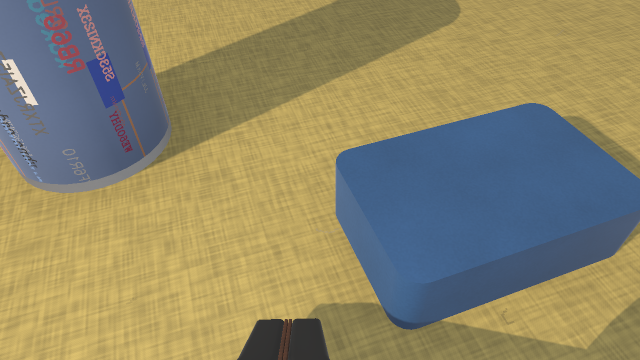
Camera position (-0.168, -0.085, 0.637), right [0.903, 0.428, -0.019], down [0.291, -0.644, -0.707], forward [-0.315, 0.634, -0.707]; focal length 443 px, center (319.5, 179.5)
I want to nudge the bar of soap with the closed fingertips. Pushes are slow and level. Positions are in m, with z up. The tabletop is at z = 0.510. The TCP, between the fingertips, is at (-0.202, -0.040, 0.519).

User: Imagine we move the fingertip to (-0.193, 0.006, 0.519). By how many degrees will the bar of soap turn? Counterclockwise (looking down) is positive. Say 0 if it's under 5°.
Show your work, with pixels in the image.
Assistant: The push goes from (289, 339) to (377, 233).
In the image, it goes mostly up.
The center of mass is at (478, 202). Projected to the push's height, it's at (475, 210).
The push's line passes left of the center of mass.
Pushing up, left of the center of mass, turns it clockwise.
Answer: -9
